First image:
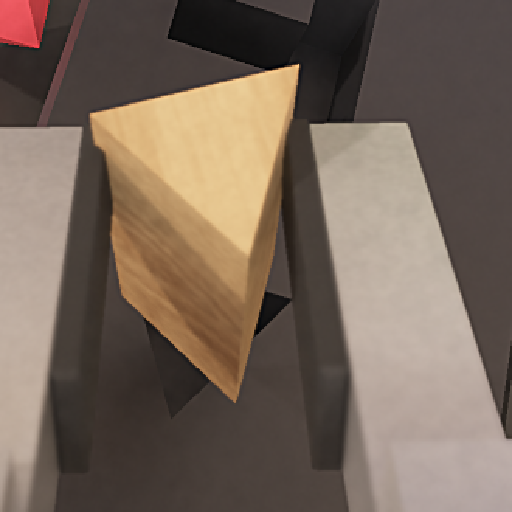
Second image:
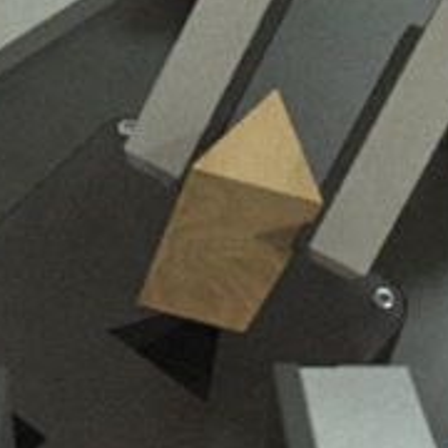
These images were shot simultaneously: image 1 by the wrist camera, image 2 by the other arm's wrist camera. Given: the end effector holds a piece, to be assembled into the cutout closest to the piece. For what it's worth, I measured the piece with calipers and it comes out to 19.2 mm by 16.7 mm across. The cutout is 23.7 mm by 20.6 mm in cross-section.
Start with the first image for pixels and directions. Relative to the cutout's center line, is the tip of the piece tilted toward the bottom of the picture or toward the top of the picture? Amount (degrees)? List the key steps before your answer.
Tip at (210, 317)
30 mm back along its center line: (211, 211)
If it were straight, that would be at (272, 227)
The difference has a component of 14.4 px toward the top of the picture
At about 9.54 px/mm, that's 14.4 / 9.54 = 1.5 mm
Its tail end leans asin(1.5 / 30) = 3° that way, so its tip points toward the bottom of the picture
Answer: down, 3 degrees
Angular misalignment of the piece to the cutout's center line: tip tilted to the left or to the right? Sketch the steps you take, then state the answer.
Tip at (210, 317)
30 mm back along its center line: (211, 211)
If it were straight, that would be at (272, 227)
The difference has a component of 59.0 px to the left
At about 10.04 px/mm, that's 59.0 / 10.04 = 5.9 mm
Its tail end leans asin(5.9 / 30) = 11° that way, so its tip points to the right
Answer: right
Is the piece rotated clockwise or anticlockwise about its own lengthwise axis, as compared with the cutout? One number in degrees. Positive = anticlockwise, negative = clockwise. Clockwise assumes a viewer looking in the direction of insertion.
29
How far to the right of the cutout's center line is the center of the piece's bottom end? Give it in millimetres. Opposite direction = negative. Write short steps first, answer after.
Tip at (210, 317), cutout at (197, 320)
Gap along the axis ≈ 12.8 mm
Pushed straight in, it lands at (190, 345)
Its miss has a component of 6.5 px to the left
Scale that way ≈ 7.5 px/mm
Offset = 6.5 / 7.5 = 0.9 mm
Answer: -0.9
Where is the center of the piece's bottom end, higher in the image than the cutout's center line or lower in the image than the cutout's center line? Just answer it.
lower
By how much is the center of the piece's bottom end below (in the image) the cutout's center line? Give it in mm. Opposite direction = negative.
3.4
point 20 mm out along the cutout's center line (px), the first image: (229, 271)
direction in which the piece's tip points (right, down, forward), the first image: [0.01, 0.43, 0.90]
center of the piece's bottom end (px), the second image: (196, 289)
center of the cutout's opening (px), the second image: (179, 342)
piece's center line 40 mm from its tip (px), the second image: (256, 167)
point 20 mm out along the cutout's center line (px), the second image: (185, 279)
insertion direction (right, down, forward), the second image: [-0.01, 0.45, 0.89]
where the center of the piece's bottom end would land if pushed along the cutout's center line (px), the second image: (192, 329)
